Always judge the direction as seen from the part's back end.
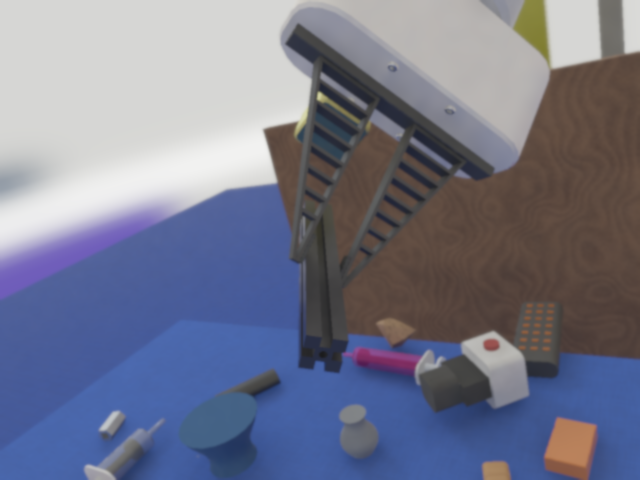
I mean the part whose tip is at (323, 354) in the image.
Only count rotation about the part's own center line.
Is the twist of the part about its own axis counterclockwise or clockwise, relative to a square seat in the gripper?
Clockwise
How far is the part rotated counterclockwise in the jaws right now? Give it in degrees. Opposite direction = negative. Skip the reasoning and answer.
-23
